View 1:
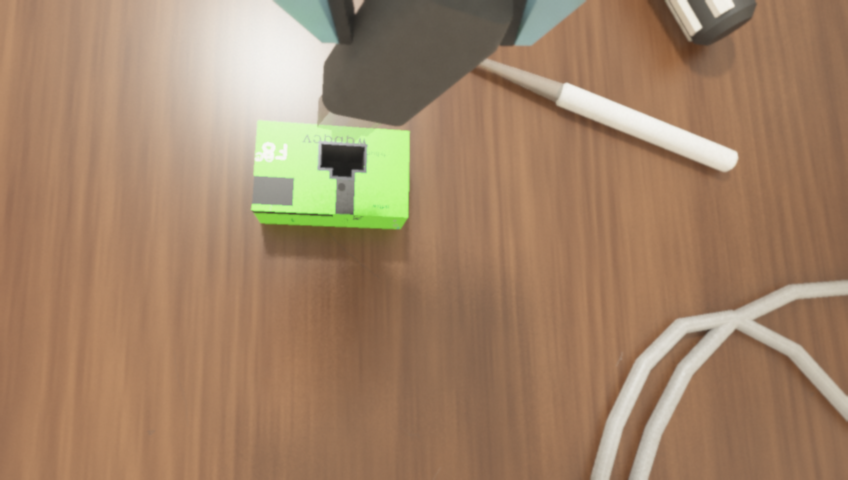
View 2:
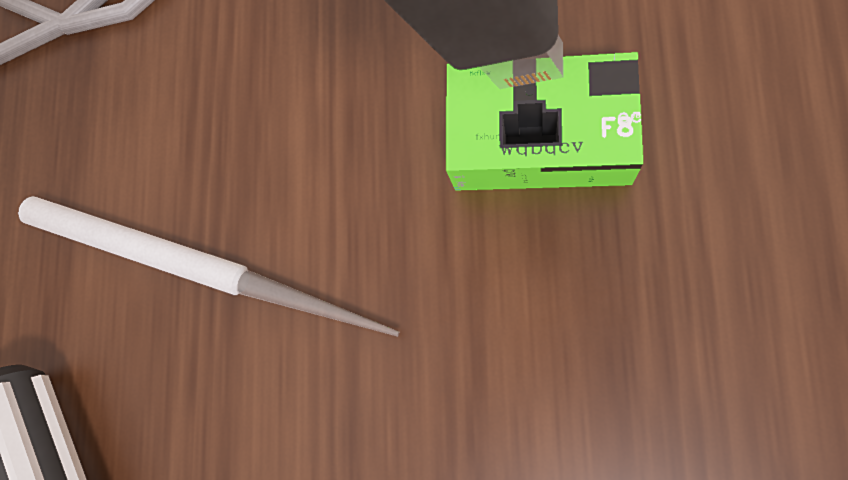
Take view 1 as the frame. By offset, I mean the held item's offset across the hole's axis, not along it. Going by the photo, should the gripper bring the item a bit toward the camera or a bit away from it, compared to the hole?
A bit away from the camera, 0.8 mm.
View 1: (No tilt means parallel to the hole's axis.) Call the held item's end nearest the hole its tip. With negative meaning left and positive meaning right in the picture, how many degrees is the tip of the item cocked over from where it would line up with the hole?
-17°
